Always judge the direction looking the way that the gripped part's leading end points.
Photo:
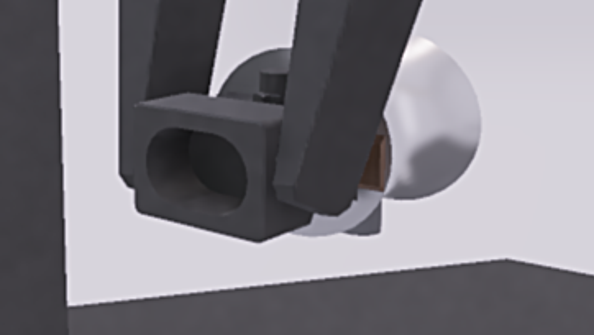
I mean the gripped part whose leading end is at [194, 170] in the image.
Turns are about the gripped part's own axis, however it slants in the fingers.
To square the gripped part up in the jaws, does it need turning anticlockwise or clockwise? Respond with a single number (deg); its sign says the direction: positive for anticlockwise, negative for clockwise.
-7
